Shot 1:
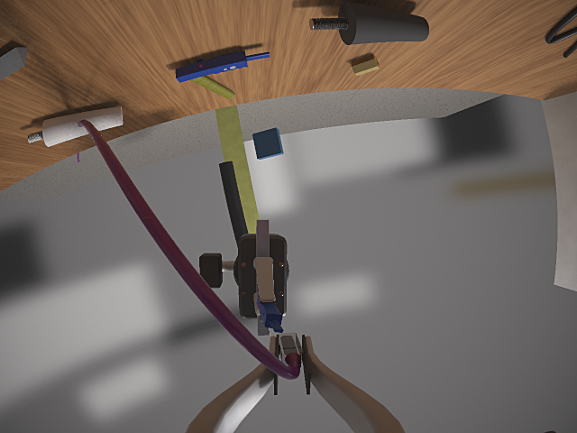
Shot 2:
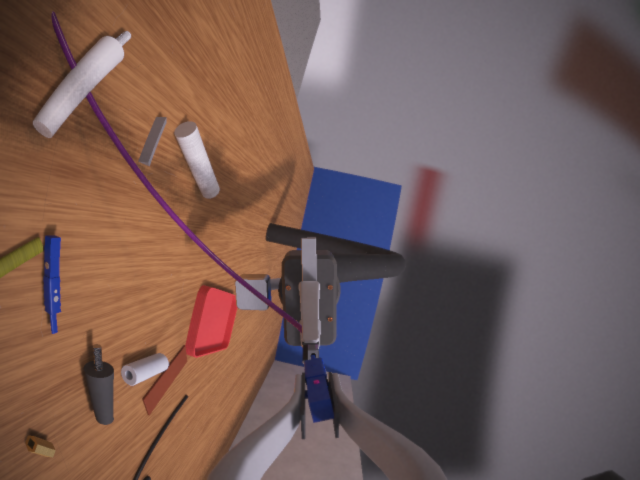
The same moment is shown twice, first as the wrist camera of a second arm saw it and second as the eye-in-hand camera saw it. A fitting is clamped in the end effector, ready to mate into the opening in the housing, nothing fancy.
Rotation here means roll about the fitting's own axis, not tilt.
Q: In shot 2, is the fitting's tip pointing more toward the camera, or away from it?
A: Away
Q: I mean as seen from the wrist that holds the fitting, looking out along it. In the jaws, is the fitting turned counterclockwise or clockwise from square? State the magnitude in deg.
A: Counterclockwise, 11°
